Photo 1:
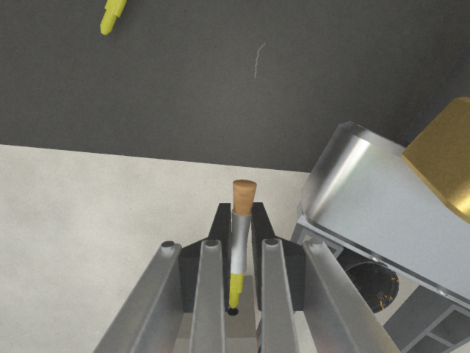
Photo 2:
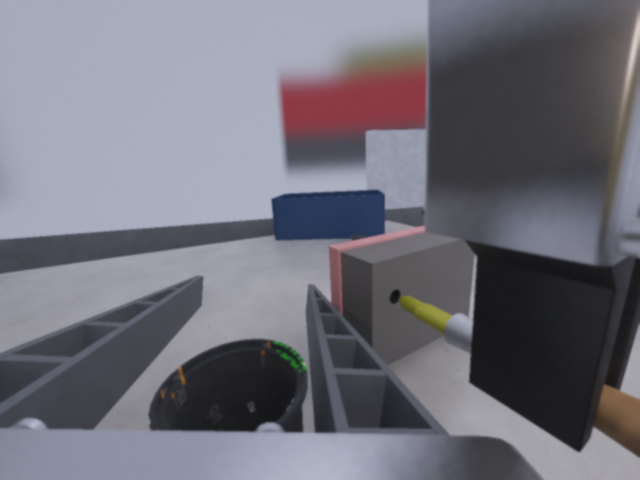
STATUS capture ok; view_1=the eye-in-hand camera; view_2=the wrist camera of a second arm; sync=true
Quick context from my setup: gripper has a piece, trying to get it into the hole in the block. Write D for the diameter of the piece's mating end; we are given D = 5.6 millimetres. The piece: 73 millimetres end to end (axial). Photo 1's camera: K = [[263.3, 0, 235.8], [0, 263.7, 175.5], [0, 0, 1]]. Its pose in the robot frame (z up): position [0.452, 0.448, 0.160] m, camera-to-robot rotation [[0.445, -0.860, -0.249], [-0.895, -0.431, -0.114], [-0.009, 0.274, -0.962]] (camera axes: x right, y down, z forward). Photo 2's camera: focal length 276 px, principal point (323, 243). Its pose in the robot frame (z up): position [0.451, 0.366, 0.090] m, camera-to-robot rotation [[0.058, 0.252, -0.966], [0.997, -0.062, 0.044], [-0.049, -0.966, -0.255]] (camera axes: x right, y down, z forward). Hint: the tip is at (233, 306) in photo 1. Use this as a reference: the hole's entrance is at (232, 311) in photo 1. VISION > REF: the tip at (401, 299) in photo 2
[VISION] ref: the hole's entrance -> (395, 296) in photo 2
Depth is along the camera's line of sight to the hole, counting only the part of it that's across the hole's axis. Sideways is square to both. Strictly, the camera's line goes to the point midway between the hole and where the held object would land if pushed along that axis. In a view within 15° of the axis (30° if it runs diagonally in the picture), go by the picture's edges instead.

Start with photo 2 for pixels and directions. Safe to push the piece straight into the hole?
Not yet. Swing the piece's back end 6° further from the camera, pivoting on its tip. Then guide it straight in.
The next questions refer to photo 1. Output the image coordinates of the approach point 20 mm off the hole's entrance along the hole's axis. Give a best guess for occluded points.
(231, 281)
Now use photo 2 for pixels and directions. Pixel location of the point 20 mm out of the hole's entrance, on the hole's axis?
(437, 316)
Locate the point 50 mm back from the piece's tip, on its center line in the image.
(540, 374)
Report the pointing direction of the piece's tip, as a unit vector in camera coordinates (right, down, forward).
[-0.42, -0.18, 0.89]
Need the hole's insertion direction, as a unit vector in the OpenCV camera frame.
[-0.52, -0.19, 0.83]
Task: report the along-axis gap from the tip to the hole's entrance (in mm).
3.5 mm
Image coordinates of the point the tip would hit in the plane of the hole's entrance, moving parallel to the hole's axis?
(394, 296)
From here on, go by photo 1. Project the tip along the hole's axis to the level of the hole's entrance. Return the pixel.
(233, 311)
